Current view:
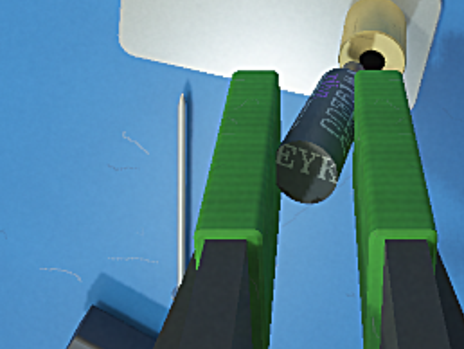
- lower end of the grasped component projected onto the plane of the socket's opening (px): [354, 64]
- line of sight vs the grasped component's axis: 26°
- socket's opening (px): [372, 61]
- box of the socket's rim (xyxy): [358, 49, 385, 72]
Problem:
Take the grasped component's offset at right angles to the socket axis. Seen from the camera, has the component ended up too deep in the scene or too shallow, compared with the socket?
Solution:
Too deep
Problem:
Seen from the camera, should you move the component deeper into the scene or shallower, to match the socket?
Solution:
Shallower
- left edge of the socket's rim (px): [358, 59]
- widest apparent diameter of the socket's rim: 27 px
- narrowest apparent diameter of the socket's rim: 23 px
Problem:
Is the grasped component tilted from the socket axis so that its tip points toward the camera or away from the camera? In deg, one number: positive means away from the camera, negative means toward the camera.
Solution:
8
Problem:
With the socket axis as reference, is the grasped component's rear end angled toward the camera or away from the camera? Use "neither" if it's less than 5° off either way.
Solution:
toward
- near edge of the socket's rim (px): [373, 49]
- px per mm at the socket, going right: 4.7
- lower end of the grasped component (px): [353, 72]
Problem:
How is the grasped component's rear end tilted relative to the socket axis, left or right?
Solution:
left
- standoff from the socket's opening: 3.1 mm
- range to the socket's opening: 13.9 cm
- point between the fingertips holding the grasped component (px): [317, 128]
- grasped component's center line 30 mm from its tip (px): [318, 142]
